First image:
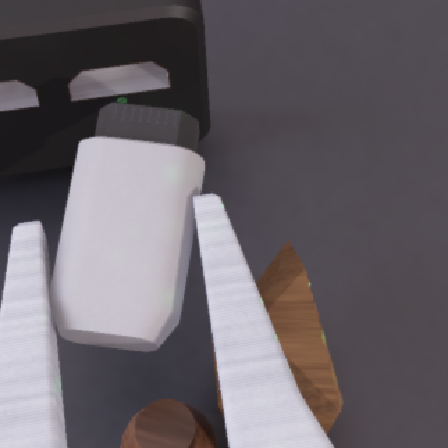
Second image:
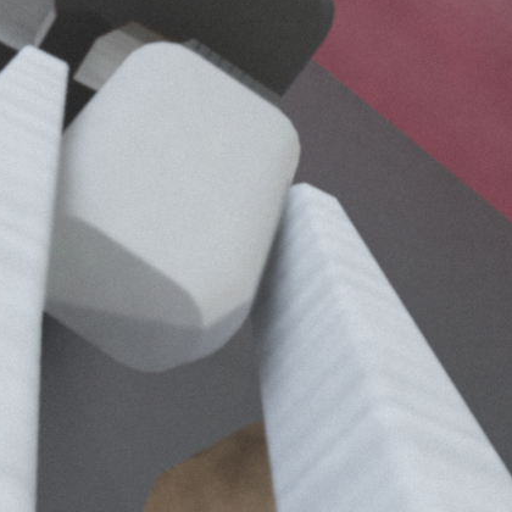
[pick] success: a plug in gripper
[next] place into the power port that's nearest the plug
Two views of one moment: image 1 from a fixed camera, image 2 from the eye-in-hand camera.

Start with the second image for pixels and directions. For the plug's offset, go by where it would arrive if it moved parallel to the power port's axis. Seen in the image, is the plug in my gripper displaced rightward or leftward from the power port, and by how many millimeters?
Rightward, 8.5 mm
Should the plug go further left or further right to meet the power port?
left
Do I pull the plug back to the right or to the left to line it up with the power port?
left
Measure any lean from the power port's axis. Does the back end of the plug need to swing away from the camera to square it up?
Yes
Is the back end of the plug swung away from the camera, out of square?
No
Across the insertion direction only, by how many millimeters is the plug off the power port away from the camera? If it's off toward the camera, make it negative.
-1.7 mm
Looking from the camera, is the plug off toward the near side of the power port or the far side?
Near side
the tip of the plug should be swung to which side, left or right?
left
